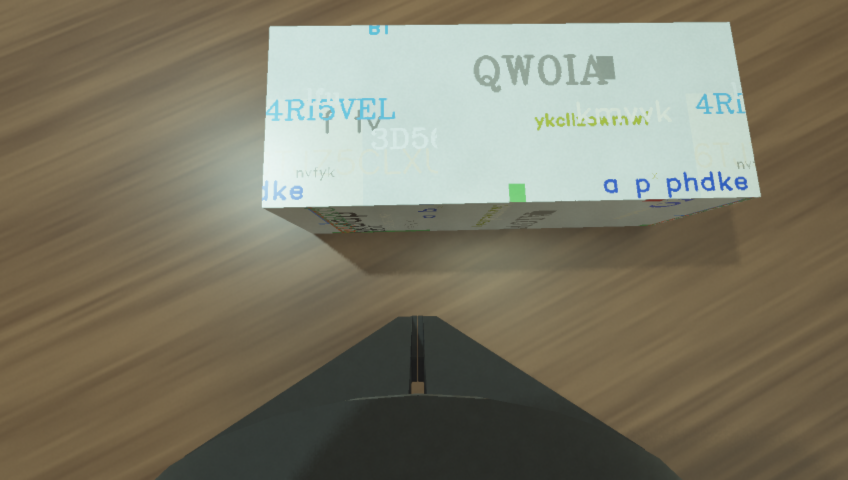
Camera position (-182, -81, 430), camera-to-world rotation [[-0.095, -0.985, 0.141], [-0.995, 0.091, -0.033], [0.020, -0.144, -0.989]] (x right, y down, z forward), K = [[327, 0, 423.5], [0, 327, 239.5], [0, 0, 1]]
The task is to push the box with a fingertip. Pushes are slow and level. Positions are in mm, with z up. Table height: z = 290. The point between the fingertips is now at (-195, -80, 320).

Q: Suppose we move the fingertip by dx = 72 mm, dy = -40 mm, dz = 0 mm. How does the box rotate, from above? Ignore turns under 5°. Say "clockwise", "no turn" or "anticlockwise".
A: no turn
